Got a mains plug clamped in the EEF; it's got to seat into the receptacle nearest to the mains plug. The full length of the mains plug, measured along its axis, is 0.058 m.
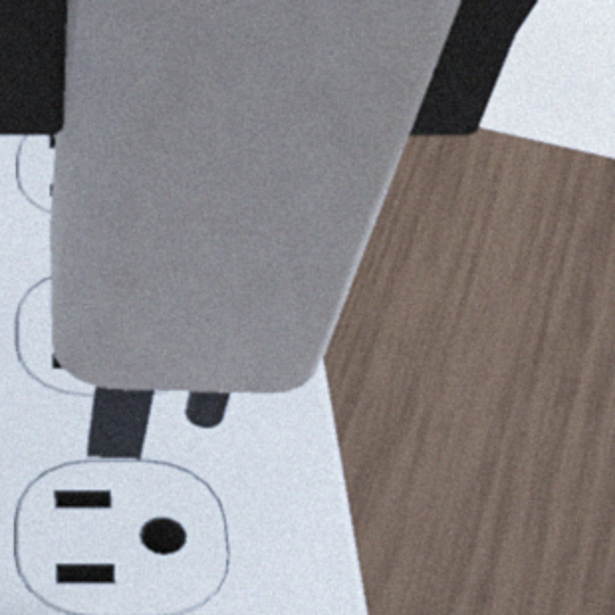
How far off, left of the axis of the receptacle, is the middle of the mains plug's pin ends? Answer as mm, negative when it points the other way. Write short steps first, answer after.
Bottom at (154, 414), receptacle at (120, 535)
Gap along the axis ≈ 23.2 mm
Pushed straight in, it lands at (136, 536)
Its miss has a component of 15.2 px right
Scale that way ≈ 7.21 px/mm
Offset = 15.2 / 7.21 = 2.1 mm
Final answer: -2.1
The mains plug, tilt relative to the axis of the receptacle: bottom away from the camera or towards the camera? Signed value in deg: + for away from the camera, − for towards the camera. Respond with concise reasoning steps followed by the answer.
If it were straight, the mains plug would be seen about 44° from end-on
It's seen about 45° from end-on
Its tail end leans 45 - 44 = 1° away from the camera, so its bottom points towards the camera
Final answer: -1
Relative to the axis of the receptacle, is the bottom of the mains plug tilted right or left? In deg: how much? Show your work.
Bottom at (154, 414)
30 mm back along its center line: (203, 178)
If it were straight, that would be at (189, 178)
The difference has a component of 13.7 px right
At about 10.92 px/mm, that's 13.7 / 10.92 = 1.3 mm
Its tail end leans asin(1.3 / 30) = 2° that way, so its bottom points left
Final answer: left, 2°
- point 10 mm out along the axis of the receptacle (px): (127, 488)
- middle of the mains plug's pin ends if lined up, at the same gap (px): (136, 414)
